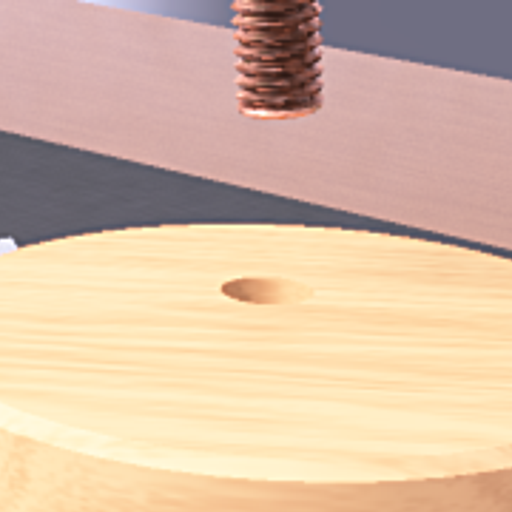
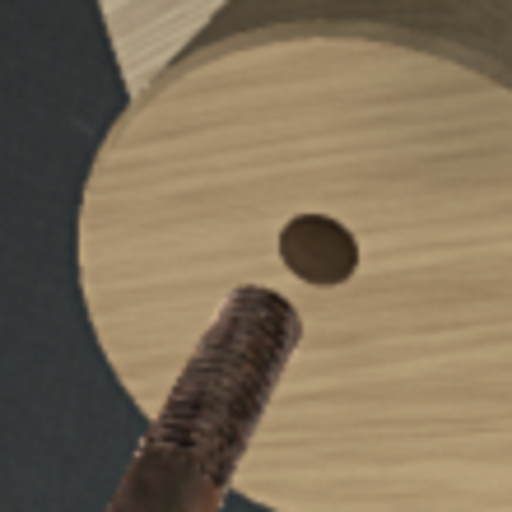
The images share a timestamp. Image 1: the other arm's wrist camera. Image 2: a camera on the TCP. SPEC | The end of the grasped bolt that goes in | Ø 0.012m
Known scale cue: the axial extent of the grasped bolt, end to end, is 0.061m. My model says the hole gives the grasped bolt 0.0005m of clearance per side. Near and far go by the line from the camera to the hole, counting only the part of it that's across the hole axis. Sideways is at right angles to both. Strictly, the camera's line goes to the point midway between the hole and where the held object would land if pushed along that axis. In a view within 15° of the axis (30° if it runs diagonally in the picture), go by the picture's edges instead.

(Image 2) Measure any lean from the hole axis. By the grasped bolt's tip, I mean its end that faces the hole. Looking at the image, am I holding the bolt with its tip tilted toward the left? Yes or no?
No
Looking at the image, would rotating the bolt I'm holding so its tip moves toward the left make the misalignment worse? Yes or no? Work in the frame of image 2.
No
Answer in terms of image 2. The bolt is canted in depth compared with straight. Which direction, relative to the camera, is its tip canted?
Toward the camera
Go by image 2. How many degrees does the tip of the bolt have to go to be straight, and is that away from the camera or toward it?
5°, away from the camera
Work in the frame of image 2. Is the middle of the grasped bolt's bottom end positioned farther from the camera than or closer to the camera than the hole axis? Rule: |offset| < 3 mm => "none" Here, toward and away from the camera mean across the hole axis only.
Closer
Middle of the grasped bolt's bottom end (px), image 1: [280, 108]
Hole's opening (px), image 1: [267, 290]
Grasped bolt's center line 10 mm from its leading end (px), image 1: [277, 31]
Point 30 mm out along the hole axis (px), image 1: [279, 64]
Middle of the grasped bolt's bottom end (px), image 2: [263, 318]
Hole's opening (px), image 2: [318, 250]
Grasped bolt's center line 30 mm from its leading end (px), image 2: [175, 483]
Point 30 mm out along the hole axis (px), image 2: [258, 376]
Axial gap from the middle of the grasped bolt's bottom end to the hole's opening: 23.5 mm
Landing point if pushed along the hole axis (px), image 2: [311, 224]
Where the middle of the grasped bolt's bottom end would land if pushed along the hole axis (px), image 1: [270, 280]
